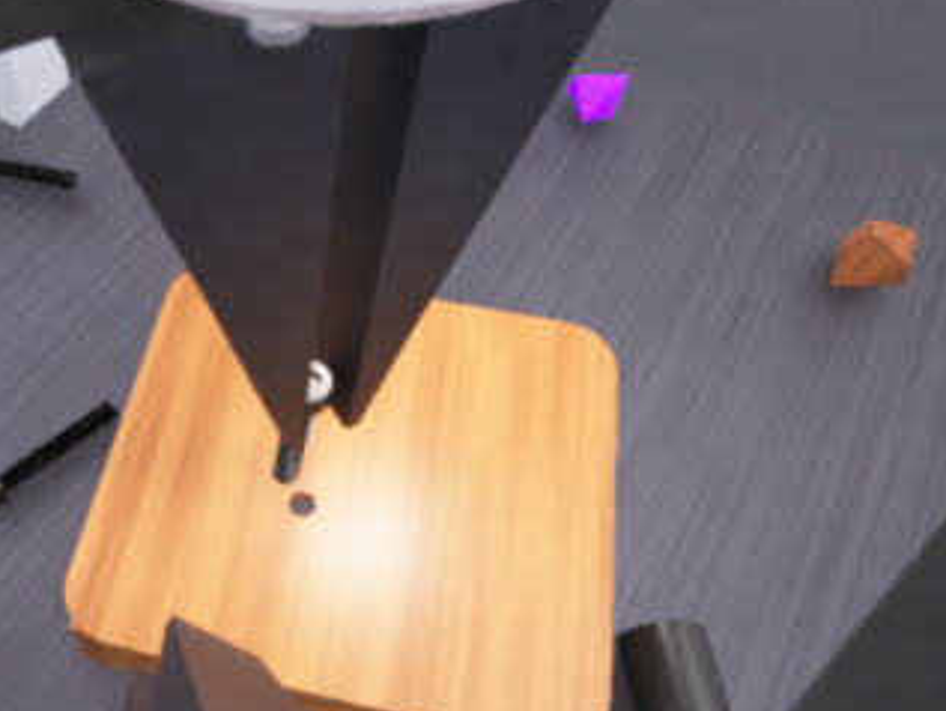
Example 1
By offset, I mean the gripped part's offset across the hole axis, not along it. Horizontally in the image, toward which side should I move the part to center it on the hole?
The right.

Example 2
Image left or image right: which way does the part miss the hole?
Image left

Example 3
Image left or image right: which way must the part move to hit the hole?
Image right

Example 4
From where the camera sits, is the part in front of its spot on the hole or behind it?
behind

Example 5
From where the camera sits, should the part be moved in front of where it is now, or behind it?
in front
